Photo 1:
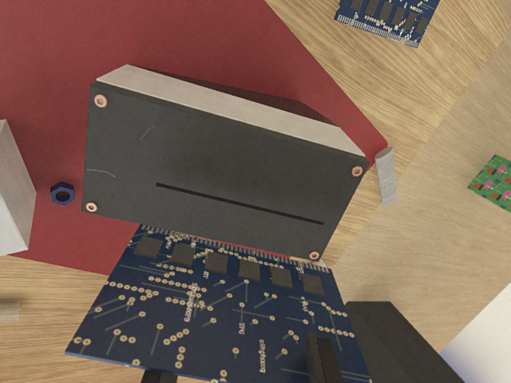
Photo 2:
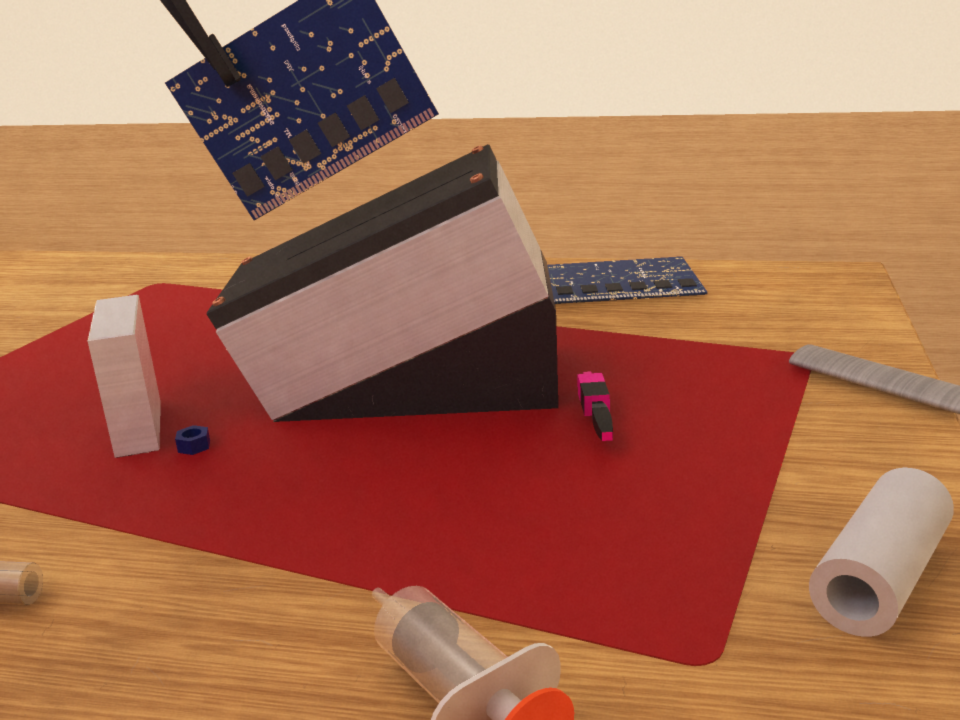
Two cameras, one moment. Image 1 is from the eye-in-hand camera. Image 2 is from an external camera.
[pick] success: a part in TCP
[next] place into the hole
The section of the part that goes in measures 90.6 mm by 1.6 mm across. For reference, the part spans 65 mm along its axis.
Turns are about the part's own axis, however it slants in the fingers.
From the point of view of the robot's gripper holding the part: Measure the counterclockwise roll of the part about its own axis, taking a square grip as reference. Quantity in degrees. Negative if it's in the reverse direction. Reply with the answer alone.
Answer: -16
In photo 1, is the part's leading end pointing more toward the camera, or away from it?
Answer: Away
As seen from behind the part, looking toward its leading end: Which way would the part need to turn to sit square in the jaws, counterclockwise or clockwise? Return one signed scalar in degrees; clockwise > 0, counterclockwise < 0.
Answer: -16
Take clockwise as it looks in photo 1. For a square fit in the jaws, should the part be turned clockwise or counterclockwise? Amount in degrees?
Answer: 16° counterclockwise
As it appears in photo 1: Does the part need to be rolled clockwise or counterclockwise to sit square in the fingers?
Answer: Counterclockwise
